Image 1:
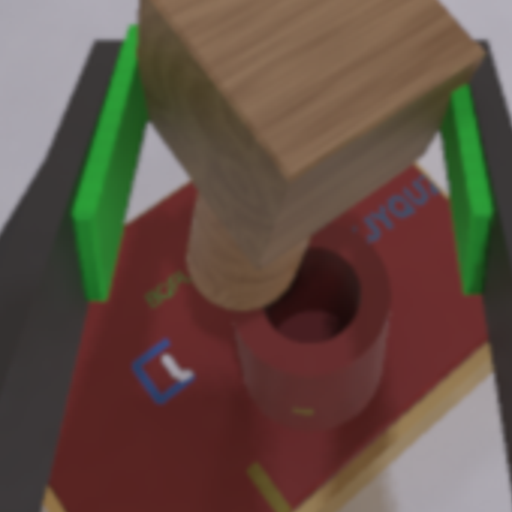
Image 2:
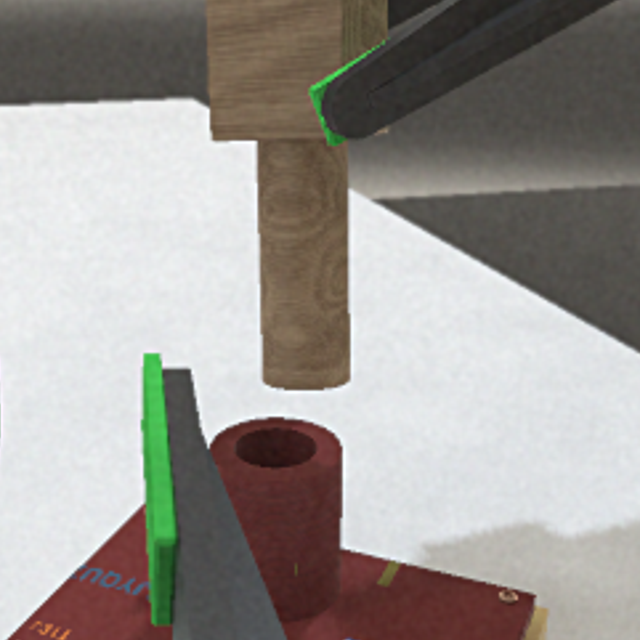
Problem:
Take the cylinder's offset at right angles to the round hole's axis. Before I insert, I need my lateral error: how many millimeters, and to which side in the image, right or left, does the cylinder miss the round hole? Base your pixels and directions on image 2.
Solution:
7.0 mm, right
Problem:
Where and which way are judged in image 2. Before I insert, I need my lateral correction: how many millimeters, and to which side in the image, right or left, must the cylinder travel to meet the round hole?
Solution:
7.0 mm, left
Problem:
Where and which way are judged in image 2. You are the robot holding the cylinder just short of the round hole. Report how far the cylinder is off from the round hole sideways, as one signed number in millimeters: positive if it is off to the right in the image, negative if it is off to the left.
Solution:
+7.0 mm
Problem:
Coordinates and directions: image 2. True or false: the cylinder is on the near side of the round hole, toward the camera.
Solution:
True
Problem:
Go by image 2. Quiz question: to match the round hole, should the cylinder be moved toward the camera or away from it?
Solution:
Away from it
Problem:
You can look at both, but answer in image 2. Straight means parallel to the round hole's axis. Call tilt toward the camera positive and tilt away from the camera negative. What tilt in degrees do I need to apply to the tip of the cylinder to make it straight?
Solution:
-10.6°
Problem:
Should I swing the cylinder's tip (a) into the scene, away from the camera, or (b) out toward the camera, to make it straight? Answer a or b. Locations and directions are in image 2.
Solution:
a
